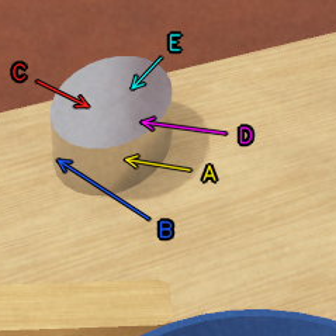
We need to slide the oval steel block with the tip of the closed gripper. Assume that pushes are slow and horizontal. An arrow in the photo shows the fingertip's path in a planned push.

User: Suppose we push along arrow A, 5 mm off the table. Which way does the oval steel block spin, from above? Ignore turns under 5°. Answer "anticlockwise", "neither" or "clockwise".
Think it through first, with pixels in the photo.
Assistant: The push goes from [190, 170] to [126, 159].
In the photo, it goes mostly left.
The center of mass is at [113, 121]. Projected to the push's height, it's at [113, 135].
The push's line passes below the center of mass.
Pushing left, below the center of mass, turns it clockwise.
Answer: clockwise
